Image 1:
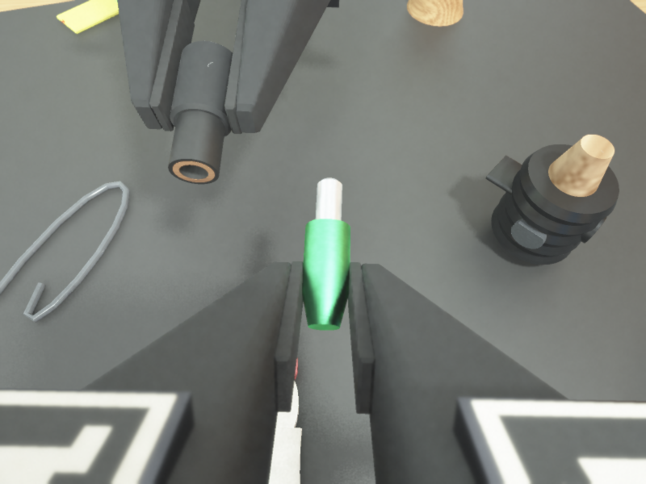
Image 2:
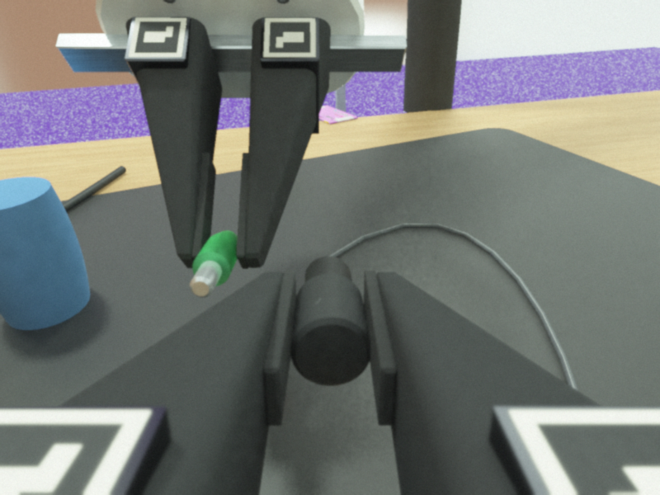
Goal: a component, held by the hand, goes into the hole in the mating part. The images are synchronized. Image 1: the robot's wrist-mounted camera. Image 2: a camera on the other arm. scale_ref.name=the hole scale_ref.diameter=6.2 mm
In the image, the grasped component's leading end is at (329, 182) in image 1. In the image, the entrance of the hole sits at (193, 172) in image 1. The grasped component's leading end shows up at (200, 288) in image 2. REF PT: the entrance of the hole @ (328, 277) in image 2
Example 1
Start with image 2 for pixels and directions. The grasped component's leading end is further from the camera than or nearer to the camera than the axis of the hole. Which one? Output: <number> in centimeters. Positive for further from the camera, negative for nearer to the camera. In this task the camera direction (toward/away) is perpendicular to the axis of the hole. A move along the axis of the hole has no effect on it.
1.05
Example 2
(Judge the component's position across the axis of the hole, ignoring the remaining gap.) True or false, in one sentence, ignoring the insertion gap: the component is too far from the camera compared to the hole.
True, it is too far from the camera.
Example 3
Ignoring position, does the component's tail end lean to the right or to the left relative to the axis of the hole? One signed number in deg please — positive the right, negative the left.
1
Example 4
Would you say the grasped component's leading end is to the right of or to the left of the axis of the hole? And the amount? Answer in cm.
left, 2.76 cm
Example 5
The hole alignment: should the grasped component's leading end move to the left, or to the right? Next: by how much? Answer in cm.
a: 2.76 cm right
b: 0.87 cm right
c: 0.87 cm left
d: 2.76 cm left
a
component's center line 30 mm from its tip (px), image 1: (324, 316)
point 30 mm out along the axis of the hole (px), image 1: (172, 308)
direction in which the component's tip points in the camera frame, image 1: [0.04, -0.93, 0.37]
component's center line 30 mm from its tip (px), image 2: (226, 242)
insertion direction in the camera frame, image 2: [0.02, 0.36, -0.93]
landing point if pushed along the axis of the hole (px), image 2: (200, 289)
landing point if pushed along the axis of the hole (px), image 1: (329, 181)
